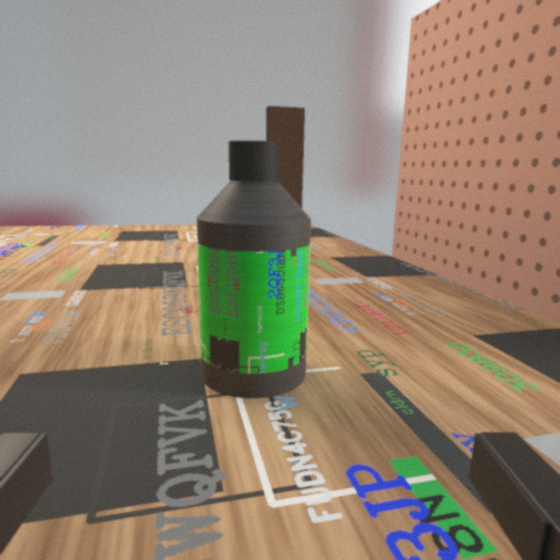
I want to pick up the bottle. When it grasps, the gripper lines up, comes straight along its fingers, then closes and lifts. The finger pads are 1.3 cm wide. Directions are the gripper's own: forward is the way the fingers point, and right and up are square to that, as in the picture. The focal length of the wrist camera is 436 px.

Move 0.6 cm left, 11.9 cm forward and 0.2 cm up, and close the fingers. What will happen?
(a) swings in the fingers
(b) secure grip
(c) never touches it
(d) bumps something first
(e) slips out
c

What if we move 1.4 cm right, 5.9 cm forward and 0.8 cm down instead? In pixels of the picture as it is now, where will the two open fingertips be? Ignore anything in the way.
(166, 375) and (433, 376)
